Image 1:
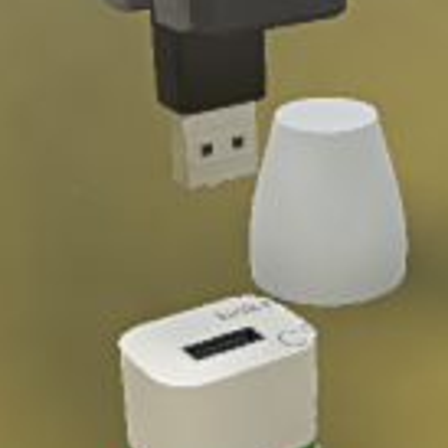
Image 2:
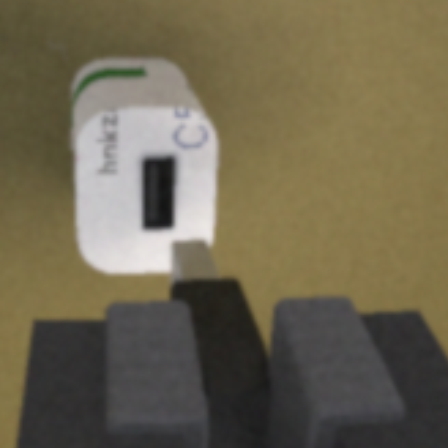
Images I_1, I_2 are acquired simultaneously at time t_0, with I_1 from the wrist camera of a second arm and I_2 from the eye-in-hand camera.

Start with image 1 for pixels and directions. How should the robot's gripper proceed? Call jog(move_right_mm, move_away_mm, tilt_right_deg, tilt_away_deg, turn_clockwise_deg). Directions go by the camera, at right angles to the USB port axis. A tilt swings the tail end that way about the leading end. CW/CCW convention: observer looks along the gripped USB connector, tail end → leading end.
jog(-0.3, 0.2, 0, 0, 0)
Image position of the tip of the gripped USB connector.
(216, 177)
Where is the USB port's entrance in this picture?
(223, 343)
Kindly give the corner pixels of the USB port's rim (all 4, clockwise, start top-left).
(179, 348), (250, 325), (267, 338), (196, 362)
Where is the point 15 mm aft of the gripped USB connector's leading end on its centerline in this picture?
(211, 81)
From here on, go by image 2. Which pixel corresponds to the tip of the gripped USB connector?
(187, 280)
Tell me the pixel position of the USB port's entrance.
(158, 194)
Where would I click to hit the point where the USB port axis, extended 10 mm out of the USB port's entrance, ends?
(166, 220)
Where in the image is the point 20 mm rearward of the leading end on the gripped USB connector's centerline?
(213, 371)
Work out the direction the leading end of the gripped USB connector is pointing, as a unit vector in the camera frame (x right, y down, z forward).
[-0.05, -0.38, 0.92]
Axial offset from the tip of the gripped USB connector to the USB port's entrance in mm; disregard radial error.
28.4 mm
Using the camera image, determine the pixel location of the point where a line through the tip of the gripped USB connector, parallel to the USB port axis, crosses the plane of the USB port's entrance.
(160, 193)
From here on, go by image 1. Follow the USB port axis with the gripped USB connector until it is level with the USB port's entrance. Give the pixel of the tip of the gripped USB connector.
(225, 344)
